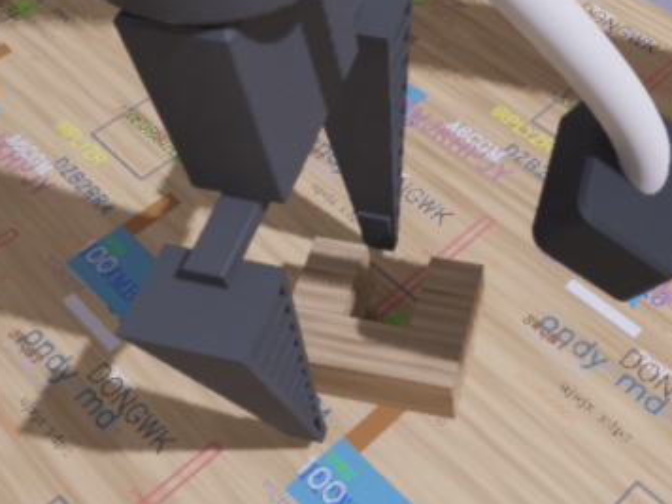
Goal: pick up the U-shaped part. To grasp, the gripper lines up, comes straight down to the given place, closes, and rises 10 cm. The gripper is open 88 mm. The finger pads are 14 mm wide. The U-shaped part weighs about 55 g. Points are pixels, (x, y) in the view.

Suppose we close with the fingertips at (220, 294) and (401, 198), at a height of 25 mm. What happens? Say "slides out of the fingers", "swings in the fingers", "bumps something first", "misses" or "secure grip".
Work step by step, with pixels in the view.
Way in: clear.
The fingers overlap it by 3 mm from their tips.
They meet a corner or a slope.
That's too steep for friction to hold.
Answer: slides out of the fingers
